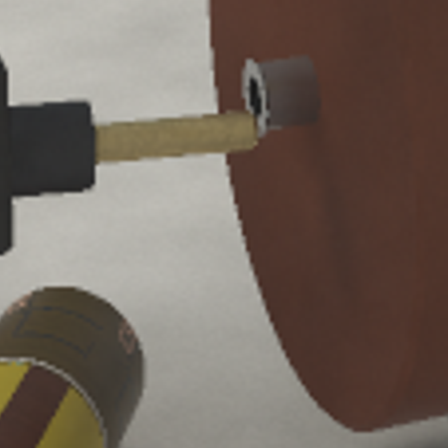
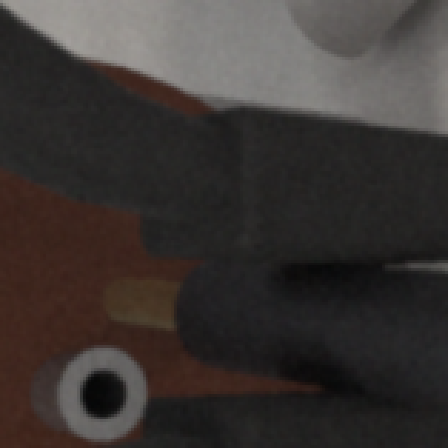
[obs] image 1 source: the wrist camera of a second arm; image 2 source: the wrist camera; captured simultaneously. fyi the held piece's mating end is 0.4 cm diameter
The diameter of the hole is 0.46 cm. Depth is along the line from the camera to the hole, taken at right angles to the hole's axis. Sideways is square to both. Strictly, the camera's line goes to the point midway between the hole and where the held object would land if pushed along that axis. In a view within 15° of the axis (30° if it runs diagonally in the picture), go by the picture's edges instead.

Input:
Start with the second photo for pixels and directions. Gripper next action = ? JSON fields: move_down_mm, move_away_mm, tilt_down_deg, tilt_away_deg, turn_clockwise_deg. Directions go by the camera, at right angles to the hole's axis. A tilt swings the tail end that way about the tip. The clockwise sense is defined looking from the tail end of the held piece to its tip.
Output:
{"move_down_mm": 8.6, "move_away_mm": -0.1, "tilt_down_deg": -4, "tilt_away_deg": 2, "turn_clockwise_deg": 0}
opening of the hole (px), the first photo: [255, 97]
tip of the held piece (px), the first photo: [256, 129]
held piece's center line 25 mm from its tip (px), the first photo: [21, 150]
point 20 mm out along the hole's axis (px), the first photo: [80, 124]
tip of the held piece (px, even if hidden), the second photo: [121, 299]
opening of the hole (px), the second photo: [103, 394]
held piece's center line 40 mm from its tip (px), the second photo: [392, 333]
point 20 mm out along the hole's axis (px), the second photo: [225, 403]
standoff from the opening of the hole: 2.6 mm
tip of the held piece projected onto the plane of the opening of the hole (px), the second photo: [107, 300]
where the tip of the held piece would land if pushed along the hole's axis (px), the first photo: [279, 126]
